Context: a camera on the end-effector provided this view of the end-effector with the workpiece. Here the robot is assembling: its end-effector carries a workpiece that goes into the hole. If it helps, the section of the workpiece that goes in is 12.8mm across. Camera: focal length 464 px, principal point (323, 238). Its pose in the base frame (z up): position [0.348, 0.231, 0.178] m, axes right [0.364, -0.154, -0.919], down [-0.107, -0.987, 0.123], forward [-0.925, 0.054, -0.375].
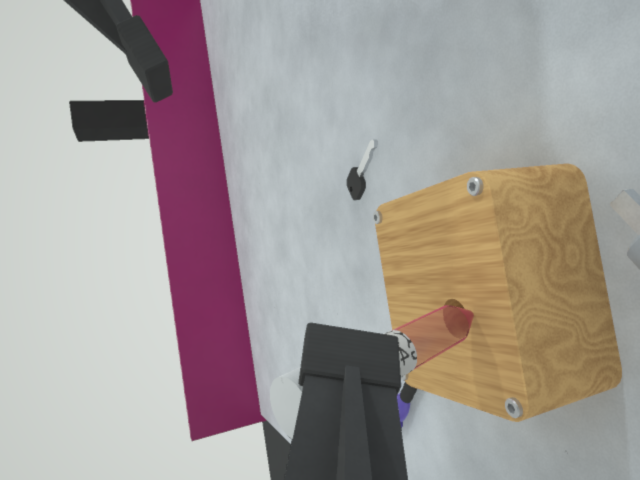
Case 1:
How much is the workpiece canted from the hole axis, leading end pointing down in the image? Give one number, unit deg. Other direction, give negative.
-8.3
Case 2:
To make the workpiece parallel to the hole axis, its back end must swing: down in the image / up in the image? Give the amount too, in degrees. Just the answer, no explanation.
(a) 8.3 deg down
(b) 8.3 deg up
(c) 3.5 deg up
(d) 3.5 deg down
b
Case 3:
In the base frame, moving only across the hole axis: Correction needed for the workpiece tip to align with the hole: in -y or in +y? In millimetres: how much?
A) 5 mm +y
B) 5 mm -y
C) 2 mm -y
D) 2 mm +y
C
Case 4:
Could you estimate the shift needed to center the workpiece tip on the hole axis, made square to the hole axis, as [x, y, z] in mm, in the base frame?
[-10.1, -2.2, 0.0]
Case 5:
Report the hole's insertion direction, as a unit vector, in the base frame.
[0.00, 0.00, -1.00]
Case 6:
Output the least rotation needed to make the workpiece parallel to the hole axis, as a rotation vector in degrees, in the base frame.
[-5, -20, 0]
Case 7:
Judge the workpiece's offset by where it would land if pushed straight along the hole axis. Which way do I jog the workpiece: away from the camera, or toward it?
away
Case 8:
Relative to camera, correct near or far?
Far
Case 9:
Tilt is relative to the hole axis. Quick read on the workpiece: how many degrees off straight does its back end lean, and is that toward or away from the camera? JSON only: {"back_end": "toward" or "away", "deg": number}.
{"back_end": "toward", "deg": 18.5}
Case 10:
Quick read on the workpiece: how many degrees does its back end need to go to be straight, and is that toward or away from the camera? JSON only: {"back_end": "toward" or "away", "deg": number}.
{"back_end": "away", "deg": 18.5}
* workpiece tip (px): (469, 314)
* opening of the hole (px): (455, 318)
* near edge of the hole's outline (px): (467, 315)
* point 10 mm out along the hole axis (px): (433, 323)
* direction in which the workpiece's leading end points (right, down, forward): [0.73, -0.16, 0.67]
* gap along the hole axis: 1 mm
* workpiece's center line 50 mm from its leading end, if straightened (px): (339, 344)
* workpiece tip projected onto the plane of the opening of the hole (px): (472, 313)
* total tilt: 20.3 deg
